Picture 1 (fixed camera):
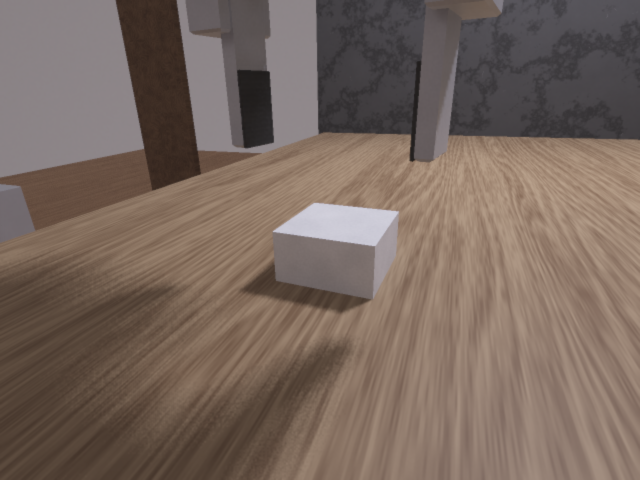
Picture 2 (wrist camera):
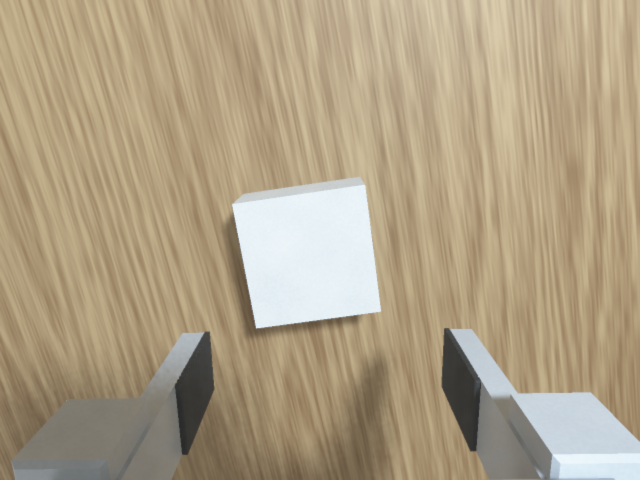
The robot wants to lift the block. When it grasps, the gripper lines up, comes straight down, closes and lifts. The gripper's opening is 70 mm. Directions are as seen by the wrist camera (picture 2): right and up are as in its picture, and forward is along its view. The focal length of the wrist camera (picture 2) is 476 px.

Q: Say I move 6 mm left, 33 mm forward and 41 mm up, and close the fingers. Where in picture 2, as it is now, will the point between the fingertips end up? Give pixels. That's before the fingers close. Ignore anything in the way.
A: (309, 228)

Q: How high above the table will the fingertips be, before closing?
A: 21 mm

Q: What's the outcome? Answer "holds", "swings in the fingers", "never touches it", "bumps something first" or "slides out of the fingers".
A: holds
